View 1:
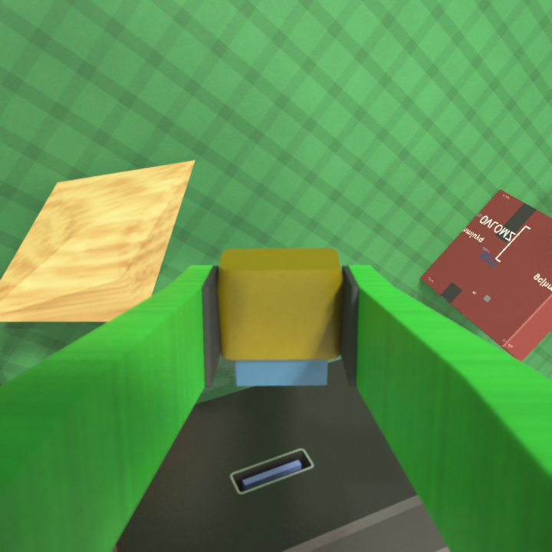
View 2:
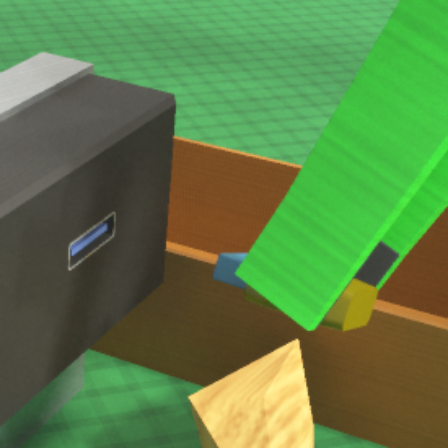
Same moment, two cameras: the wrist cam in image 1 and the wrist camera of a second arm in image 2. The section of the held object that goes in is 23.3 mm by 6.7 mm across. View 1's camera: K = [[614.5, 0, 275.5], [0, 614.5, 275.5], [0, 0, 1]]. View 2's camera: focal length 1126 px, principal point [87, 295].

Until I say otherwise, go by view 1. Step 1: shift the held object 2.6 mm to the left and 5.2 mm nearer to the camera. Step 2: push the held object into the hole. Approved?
No. That move goes the wrong way. Twist the held object 24.6° anticlockwise, as seen from its tail end. Shift the held object 2.6 mm to the left and 5.2 mm further from the camera. Then slide it straight in.
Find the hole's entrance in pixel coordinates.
[272, 470]
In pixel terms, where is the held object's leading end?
[281, 377]
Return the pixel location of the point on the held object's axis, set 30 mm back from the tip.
[279, 279]
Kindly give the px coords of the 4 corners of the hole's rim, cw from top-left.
[231, 475], [302, 449], [312, 465], [240, 492]
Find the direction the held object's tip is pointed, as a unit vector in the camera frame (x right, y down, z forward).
[0.01, 0.85, 0.52]
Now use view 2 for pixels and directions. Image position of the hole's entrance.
[92, 240]
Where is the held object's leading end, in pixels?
[231, 265]
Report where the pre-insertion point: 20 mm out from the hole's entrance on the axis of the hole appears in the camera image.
[154, 260]
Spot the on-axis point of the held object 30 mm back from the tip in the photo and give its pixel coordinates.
[339, 301]
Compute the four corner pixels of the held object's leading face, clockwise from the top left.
[218, 253], [249, 252], [242, 276], [211, 278]
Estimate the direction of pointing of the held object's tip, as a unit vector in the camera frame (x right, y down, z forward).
[-0.85, -0.32, 0.42]
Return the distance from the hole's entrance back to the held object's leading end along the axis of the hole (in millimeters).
42.4 mm
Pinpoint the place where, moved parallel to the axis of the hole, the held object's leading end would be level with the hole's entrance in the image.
[92, 222]
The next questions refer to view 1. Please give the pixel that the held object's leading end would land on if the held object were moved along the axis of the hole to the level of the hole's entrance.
[281, 484]
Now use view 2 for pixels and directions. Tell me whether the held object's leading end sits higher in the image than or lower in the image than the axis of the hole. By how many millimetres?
Higher, 4.8 mm
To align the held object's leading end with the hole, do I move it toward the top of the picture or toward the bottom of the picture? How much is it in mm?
Down, 4.8 mm
